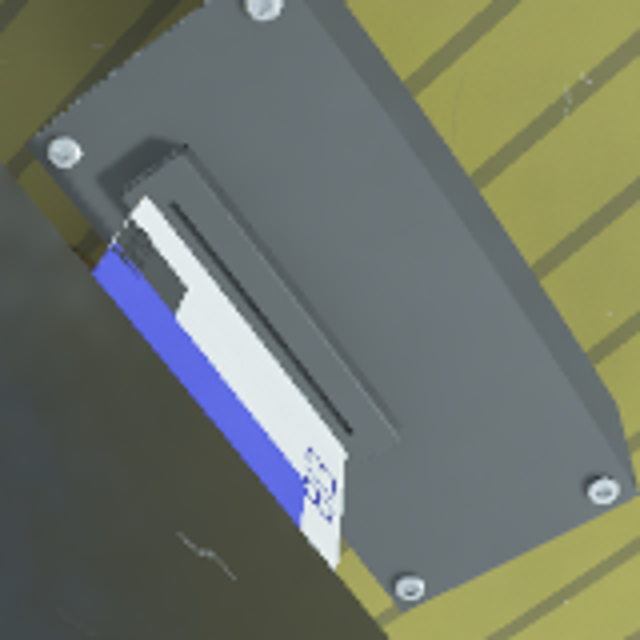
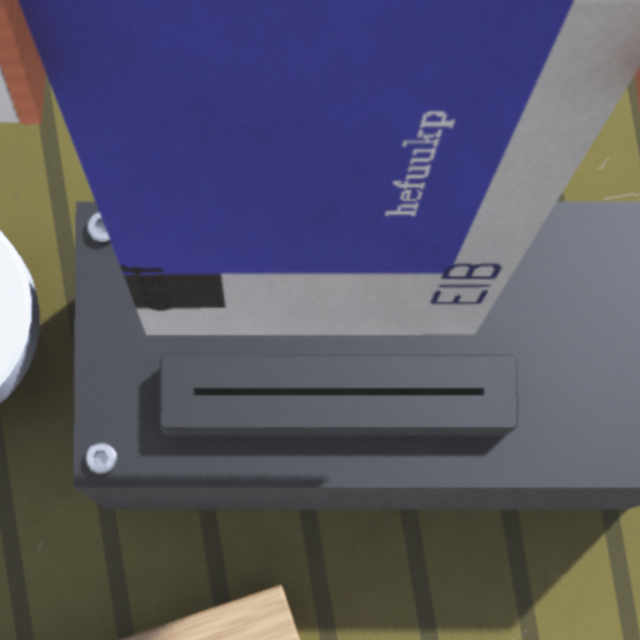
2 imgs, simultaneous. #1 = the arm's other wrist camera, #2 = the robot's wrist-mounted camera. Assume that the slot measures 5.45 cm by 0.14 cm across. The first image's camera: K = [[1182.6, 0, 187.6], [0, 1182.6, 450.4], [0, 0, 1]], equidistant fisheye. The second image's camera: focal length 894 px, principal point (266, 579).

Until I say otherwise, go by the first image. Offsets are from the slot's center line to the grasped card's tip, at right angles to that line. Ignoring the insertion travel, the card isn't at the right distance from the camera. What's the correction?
Move it farther from the camera.
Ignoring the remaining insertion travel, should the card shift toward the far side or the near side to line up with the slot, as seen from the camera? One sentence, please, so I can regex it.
It should shift toward the far side.
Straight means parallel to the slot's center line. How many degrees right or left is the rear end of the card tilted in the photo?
2° right.
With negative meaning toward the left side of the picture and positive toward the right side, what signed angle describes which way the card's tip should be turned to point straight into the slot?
+2°
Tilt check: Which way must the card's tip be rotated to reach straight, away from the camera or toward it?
The tip must be rotated 3° toward the camera.
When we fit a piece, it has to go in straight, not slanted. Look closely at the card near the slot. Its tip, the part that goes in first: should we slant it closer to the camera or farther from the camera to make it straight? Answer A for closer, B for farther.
A
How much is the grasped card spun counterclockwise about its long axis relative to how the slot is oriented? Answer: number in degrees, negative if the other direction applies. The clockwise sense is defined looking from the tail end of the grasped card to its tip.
0
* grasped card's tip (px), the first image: (247, 328)
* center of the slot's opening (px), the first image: (264, 321)
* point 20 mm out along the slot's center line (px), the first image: (248, 371)
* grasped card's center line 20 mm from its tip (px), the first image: (233, 381)
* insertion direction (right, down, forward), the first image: [0.19, -0.51, 0.84]
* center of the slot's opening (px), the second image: (338, 391)
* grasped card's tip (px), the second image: (310, 332)
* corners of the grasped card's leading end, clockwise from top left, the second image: (155, 330), (465, 329), (466, 335), (155, 335)
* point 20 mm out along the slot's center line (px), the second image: (348, 362)
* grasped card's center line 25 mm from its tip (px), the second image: (318, 265)
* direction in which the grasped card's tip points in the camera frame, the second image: [0.01, 0.09, 1.00]
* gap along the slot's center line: 20.4 mm
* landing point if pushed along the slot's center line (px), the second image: (305, 366)
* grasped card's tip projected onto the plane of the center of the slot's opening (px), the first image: (264, 280)
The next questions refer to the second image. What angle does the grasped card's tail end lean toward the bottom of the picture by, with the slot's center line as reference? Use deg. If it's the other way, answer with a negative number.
-3
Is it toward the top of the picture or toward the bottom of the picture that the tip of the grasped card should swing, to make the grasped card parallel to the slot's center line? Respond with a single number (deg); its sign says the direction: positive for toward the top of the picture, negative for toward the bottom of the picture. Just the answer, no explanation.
3
